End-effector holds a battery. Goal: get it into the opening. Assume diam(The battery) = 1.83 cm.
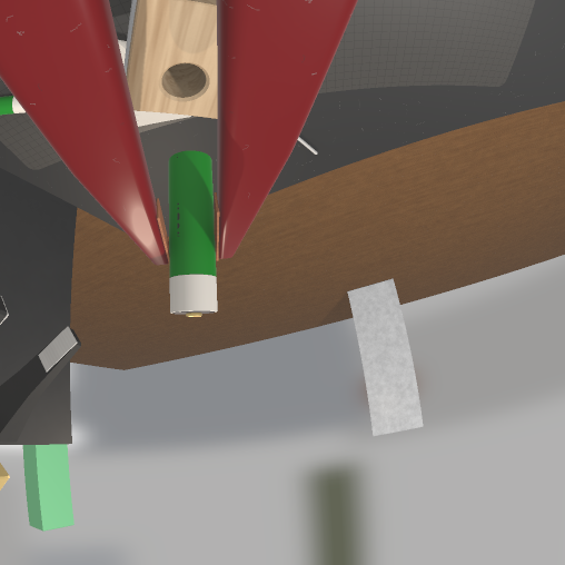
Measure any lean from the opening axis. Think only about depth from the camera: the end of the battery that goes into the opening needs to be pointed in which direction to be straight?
Away from the camera

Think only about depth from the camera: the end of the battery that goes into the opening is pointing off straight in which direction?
Toward the camera

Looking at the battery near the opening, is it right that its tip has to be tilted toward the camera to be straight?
No

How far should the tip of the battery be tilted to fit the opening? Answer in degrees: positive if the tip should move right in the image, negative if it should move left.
-4°

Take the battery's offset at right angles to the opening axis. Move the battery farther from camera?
No

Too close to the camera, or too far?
Too far.
